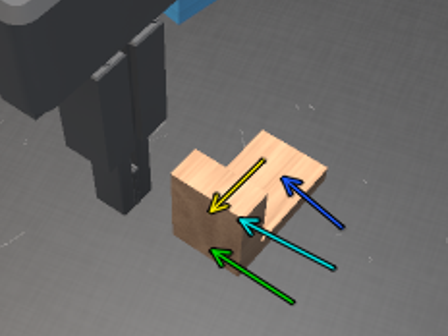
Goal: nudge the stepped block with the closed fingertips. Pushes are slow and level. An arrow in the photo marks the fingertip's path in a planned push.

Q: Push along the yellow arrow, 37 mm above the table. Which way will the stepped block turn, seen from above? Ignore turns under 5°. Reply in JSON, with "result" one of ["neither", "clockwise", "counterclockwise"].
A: {"result": "neither"}
